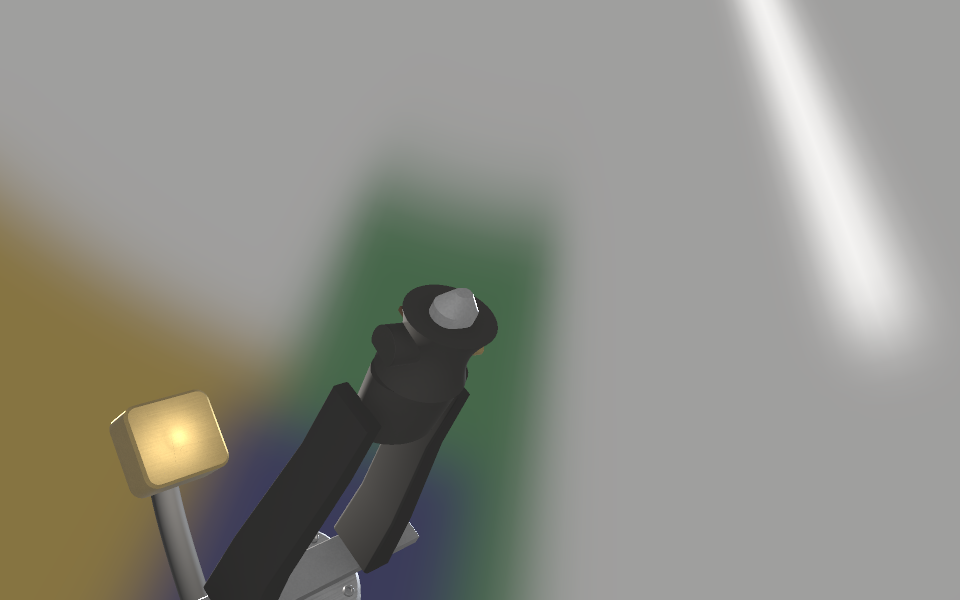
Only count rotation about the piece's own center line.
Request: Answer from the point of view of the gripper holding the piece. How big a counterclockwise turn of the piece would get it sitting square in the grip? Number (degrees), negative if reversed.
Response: -9

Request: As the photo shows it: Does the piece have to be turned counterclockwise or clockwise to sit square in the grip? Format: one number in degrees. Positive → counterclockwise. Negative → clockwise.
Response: +9

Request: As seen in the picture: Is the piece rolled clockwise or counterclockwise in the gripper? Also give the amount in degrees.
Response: clockwise, 9 deg

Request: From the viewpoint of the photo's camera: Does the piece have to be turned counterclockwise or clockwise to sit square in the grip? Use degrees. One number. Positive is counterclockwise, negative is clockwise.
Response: +9
